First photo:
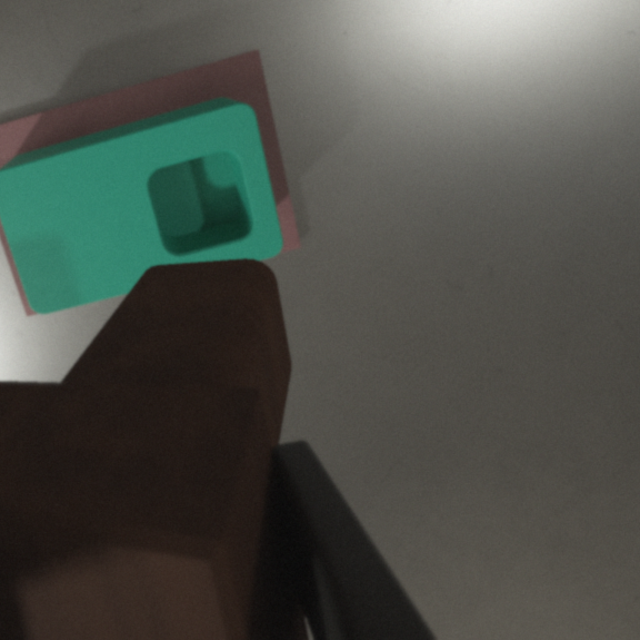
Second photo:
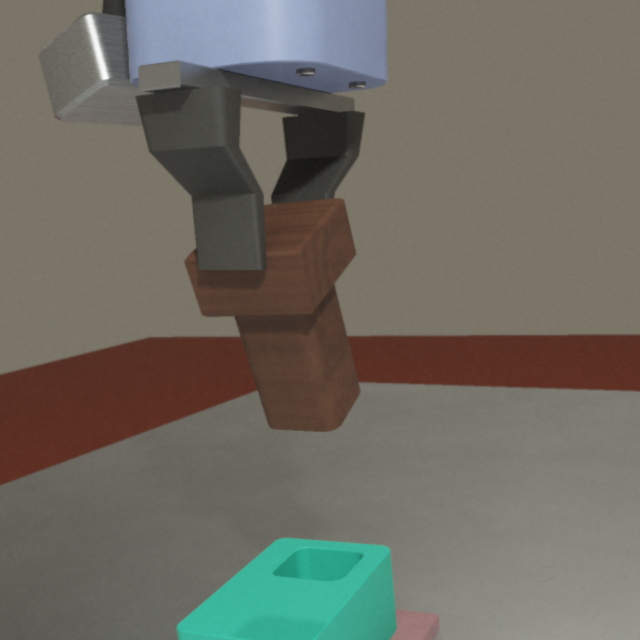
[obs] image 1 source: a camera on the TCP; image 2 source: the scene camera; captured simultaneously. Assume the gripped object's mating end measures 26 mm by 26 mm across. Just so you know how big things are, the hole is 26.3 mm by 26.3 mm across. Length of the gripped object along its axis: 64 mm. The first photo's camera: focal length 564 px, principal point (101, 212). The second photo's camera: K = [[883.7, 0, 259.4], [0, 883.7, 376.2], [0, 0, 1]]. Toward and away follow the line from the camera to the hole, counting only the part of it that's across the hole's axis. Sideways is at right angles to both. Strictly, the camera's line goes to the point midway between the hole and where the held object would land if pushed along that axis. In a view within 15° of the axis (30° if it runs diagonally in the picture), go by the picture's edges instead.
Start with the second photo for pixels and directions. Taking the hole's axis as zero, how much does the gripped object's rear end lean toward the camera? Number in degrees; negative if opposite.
20

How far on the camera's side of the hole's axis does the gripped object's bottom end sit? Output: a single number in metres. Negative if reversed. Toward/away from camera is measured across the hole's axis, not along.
0.0099

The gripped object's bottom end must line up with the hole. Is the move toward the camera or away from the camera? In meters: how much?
0.0099 m away

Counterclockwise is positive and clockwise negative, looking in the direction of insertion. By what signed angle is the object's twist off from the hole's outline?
-2°

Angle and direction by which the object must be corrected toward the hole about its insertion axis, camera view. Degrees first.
2° counterclockwise

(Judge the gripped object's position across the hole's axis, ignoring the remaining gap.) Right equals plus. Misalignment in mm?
4.1 mm

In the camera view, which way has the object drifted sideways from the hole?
To the right
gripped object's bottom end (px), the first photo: (213, 324)
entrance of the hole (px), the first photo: (201, 204)
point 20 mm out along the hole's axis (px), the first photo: (211, 222)
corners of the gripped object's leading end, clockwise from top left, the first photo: (135, 266), (272, 256), (295, 385), (163, 381)
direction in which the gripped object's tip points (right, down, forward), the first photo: [0.39, -0.33, 0.86]
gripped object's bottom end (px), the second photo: (314, 407)
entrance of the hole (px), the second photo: (318, 562)
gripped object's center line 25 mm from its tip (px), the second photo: (296, 341)
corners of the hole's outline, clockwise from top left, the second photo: (268, 574), (299, 545), (366, 551), (339, 581)
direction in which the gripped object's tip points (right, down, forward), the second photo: [0.26, 0.83, 0.49]
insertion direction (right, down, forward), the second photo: [0.11, 0.98, 0.18]
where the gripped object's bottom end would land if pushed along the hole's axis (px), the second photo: (331, 573)
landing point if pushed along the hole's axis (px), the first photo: (183, 236)
